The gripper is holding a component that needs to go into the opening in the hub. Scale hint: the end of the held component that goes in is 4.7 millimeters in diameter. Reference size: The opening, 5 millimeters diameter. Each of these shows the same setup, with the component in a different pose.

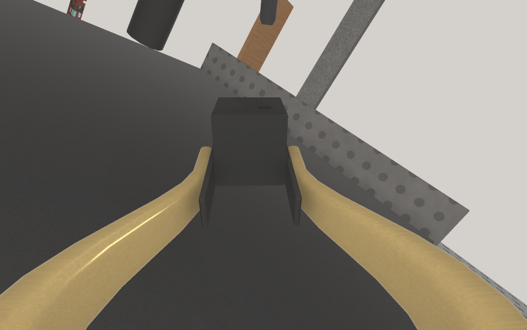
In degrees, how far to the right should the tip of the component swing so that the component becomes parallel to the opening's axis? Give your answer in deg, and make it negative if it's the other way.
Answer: 5
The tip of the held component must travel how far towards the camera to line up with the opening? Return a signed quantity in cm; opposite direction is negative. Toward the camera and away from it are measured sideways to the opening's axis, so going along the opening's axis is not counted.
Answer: -0.18

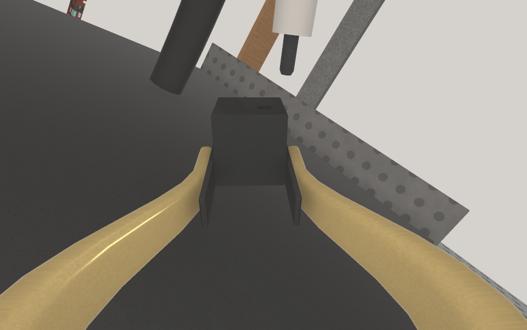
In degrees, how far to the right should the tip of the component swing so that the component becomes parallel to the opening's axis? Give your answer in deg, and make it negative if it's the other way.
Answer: 6
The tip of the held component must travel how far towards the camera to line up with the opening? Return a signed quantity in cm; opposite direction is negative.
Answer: 0.20

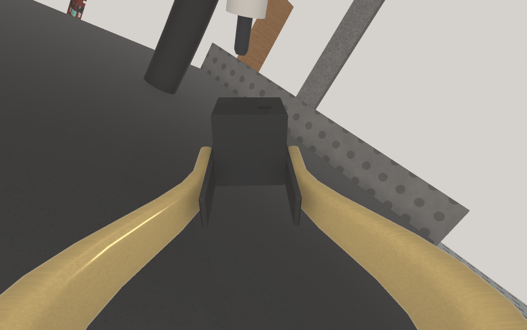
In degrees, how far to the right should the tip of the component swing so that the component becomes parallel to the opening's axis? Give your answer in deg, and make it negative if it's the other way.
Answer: 9
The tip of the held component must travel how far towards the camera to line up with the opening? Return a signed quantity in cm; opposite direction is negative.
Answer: 0.66

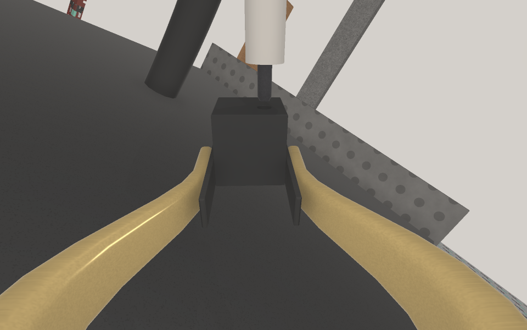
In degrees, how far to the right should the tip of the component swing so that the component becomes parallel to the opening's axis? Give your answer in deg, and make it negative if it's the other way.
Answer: 0
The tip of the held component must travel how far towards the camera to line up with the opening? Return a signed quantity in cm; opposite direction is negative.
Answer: 0.00

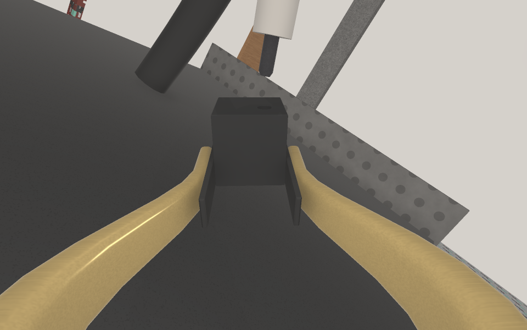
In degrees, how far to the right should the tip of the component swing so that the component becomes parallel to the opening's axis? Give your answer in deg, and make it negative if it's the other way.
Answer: 10
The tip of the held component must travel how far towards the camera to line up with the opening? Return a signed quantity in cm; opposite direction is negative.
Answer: 0.00

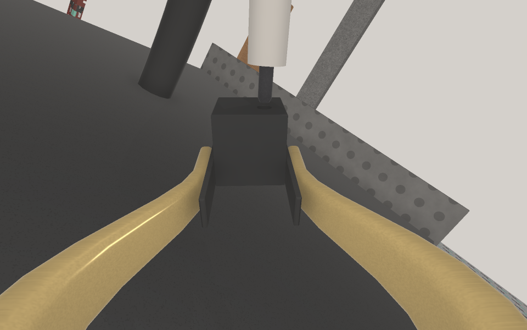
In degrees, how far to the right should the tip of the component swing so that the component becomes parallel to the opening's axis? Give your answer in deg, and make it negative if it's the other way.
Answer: 3
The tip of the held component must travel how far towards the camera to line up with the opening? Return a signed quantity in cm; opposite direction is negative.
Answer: -0.01

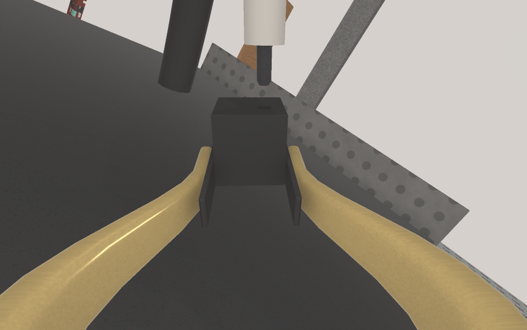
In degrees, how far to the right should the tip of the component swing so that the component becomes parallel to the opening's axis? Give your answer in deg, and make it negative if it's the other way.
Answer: 0
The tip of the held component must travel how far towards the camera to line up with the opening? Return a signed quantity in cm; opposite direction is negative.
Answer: -0.16

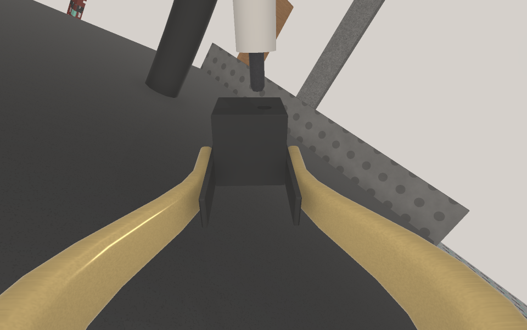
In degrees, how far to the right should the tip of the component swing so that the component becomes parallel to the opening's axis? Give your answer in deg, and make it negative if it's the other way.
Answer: -2
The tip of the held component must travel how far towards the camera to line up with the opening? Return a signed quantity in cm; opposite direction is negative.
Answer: -0.17
